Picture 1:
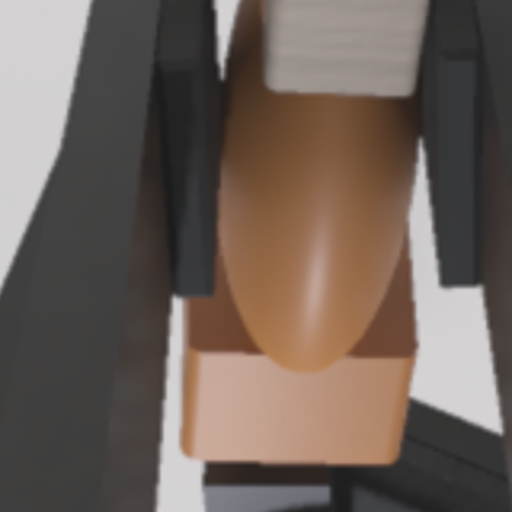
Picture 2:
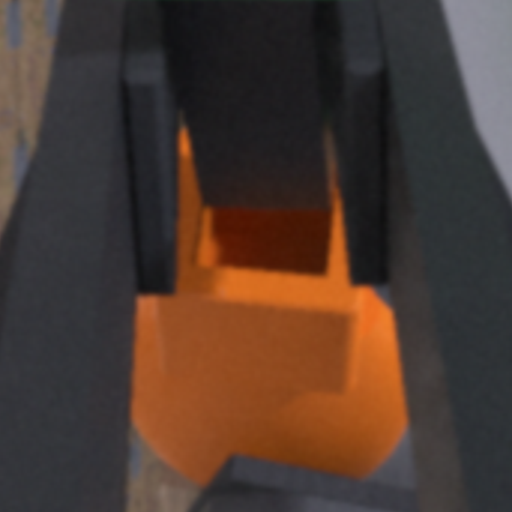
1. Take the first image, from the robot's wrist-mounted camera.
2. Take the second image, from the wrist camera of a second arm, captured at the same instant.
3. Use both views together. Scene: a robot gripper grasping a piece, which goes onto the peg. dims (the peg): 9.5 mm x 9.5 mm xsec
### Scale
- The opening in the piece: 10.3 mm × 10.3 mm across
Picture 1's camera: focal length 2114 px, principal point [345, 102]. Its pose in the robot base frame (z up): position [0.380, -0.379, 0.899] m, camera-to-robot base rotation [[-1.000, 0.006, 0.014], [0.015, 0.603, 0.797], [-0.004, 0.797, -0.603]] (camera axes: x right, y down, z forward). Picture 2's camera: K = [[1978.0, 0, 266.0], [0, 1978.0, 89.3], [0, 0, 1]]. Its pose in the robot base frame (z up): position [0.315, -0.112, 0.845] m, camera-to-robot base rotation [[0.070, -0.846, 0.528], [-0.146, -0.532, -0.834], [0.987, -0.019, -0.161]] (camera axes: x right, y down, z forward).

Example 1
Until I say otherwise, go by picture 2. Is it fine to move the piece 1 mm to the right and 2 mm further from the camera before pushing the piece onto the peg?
Not yet. Swing the piece's tail end 5.4 deg to the right and 5.2 deg further from the camera, pivoting on its leading end. Twist it 2.5 deg clockwise, as seen from its tail end. Then make that move, and slide it straight on.
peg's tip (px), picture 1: [267, 431]
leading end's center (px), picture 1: [287, 376]
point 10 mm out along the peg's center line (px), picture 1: [261, 357]
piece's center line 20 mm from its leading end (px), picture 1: [310, 192]
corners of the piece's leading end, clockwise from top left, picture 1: [182, 291], [387, 298], [399, 467], [179, 462]
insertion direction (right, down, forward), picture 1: [0.01, 0.66, 0.75]
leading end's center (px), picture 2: [266, 214]
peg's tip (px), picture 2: [271, 152]
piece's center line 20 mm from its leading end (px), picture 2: [266, 349]
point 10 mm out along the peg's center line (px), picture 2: [280, 217]
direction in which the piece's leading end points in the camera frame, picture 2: [0.00, -0.62, -0.79]
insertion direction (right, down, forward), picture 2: [-0.08, -0.53, -0.84]
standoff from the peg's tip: 6 mm
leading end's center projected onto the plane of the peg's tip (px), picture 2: [259, 172]
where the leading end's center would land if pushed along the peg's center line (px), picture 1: [290, 423]

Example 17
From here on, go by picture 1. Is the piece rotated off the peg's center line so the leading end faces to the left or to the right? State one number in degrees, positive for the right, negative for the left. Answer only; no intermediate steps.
-6.6

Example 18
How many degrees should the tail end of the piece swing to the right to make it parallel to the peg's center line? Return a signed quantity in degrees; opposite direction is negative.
-6.6
